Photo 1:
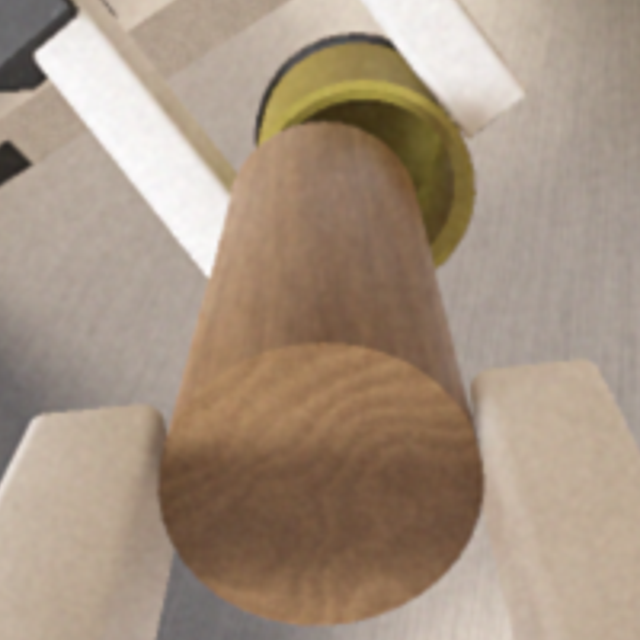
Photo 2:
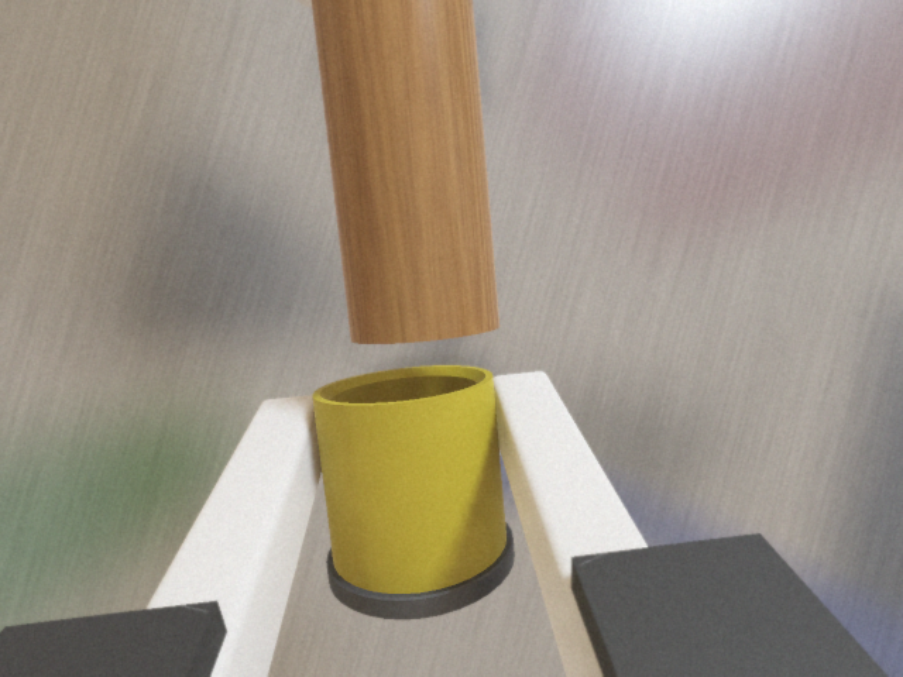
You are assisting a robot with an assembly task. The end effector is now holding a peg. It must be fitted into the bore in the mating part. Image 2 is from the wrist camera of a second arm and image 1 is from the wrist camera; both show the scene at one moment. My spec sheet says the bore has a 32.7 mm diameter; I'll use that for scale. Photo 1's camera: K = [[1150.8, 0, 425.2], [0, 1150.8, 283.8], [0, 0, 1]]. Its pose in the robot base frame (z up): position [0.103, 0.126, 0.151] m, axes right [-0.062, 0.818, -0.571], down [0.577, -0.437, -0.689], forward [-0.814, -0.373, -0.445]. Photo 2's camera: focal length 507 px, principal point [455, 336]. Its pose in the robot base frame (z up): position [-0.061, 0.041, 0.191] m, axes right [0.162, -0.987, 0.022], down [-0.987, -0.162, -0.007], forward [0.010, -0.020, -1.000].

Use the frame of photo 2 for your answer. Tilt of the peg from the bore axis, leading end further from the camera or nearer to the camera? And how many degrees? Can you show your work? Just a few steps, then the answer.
Leading end at [425, 332]
50 mm back along its center line: [401, 88]
If it were straight, that would be at [401, 88]
The difference has a component of 0.0 px further from the camera
At about 1.88 px/mm, that's 0.0 / 1.88 = 0.0 mm
Its rear end leans asin(0.0 / 50) = 0° that way
So: 0°
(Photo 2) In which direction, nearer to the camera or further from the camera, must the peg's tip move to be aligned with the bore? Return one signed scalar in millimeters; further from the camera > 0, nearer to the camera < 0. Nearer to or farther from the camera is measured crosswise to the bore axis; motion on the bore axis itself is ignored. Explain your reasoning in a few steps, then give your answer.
Photo 2: leading end at [425, 332], bore at [404, 382]
Photo 1: leading end at [323, 215], bore at [364, 192]
Let g be the gap along the axis, d the offset away from photo 2's camera, and s the offset to the right in photo 2
s ≈ 5.8 mm
In photo 2 it looks 9.9 mm out along the axis: 0.98 g + 0.19 d = 9.9
In photo 1 it looks 3.1 mm out along the axis: 0.29 g + 0.79 d + 0.54 s = 3.1
Solving: g = 10.9 mm, d = -4.0 mm
So: 4.0
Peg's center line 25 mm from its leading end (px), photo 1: [323, 267]
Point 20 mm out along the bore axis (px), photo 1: [368, 228]
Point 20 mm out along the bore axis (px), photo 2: [394, 292]
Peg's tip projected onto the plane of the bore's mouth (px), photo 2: [430, 382]
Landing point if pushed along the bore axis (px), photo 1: [324, 195]
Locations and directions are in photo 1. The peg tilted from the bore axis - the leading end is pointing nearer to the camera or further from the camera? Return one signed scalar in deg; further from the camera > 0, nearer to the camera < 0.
0
